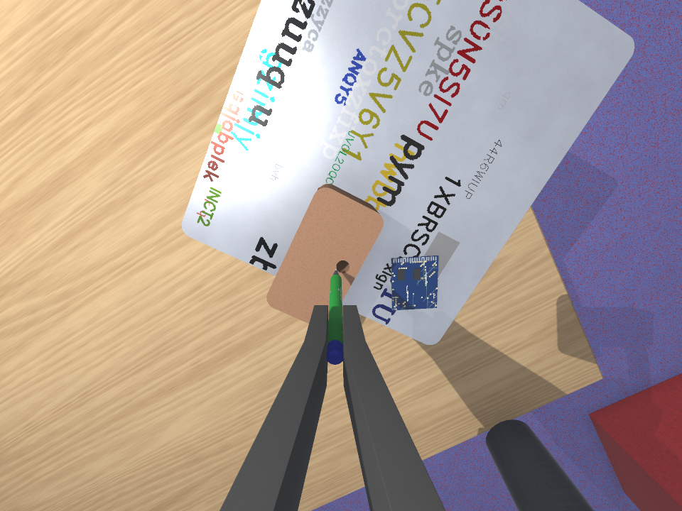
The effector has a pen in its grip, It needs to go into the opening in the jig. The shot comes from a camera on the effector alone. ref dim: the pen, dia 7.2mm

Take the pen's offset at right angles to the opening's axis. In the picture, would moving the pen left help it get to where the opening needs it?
No
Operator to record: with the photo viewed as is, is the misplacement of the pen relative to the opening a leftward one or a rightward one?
Leftward
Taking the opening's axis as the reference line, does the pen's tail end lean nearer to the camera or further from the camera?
Further
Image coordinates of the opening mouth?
[342, 266]
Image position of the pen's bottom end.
[336, 269]
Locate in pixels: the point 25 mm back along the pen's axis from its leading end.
[335, 285]
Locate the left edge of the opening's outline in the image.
[336, 266]
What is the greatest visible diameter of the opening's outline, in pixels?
13 px
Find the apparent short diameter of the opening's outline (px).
13 px
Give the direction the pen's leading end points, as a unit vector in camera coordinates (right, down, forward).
[-0.01, -0.37, 0.93]
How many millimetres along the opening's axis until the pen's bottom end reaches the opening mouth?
4.5 mm
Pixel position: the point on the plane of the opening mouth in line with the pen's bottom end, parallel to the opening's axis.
[336, 267]
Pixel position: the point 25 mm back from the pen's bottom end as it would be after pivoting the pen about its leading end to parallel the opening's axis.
[335, 282]
